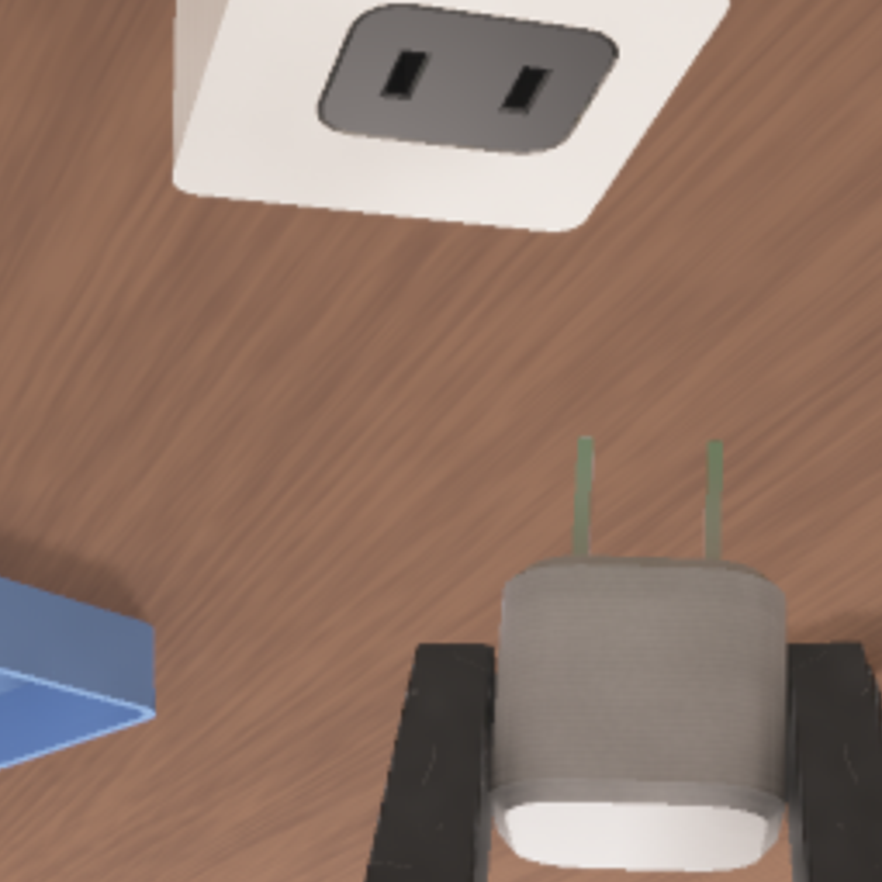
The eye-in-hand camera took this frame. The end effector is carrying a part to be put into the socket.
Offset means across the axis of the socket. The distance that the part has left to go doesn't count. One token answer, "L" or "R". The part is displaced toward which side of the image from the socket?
R

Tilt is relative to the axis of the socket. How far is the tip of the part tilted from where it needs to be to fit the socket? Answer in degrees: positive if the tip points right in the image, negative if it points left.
+9°

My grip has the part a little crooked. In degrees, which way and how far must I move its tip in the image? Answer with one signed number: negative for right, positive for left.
9°

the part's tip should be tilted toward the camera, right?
yes

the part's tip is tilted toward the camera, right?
no

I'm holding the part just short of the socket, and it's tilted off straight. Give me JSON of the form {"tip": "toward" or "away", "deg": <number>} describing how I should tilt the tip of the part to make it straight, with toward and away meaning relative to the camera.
{"tip": "toward", "deg": 2}

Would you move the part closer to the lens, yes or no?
Yes

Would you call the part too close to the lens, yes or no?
No

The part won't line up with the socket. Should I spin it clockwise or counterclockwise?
Spin it 22° clockwise.

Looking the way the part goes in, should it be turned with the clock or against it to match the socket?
With it
